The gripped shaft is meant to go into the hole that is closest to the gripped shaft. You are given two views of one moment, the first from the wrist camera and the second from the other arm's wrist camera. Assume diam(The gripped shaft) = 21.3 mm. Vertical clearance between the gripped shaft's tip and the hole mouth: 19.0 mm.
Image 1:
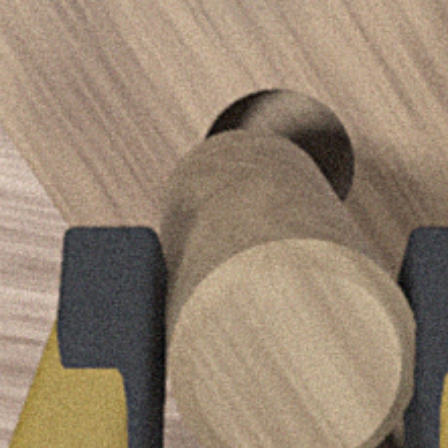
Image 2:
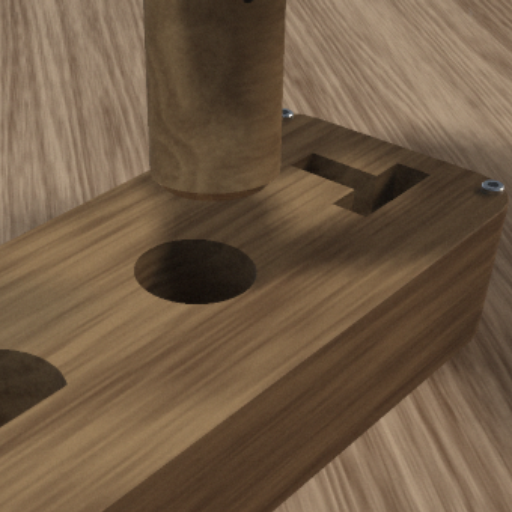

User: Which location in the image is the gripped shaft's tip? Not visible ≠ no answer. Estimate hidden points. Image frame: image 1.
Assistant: (244, 209)

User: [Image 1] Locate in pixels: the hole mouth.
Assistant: (277, 165)

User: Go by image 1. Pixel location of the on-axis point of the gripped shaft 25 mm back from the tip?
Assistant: (264, 268)

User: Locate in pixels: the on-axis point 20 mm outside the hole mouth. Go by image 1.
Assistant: (276, 200)

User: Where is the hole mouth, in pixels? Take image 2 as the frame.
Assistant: (195, 270)

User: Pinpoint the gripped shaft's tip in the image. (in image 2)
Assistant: (214, 181)

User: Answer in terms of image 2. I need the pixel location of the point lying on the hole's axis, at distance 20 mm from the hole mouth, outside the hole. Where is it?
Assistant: (198, 166)

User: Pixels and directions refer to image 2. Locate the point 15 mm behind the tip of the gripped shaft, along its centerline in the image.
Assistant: (214, 88)

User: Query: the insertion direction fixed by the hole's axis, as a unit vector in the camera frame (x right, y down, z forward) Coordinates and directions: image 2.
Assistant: [0.00, 0.76, 0.66]

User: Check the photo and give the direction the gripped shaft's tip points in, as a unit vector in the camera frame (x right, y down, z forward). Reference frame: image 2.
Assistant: [0.04, 0.82, 0.57]

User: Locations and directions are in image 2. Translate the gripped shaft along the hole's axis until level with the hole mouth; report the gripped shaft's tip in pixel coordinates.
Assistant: (210, 280)

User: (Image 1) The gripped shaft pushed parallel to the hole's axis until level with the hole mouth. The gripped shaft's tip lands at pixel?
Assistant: (248, 175)

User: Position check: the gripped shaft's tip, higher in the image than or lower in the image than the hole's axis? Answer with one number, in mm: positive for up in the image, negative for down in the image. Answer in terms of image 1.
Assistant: -1

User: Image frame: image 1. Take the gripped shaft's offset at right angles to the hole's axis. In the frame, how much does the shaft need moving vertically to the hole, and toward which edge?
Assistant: 1 mm, toward the top edge

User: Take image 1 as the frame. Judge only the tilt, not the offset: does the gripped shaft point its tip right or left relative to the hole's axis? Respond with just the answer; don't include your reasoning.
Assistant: Left

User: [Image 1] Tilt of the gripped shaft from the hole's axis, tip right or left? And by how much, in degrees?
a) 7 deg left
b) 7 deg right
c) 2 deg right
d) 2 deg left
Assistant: a

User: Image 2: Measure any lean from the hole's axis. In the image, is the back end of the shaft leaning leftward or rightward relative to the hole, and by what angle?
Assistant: Leftward, 2°

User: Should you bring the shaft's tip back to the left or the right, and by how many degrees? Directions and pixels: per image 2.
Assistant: The left, 2°
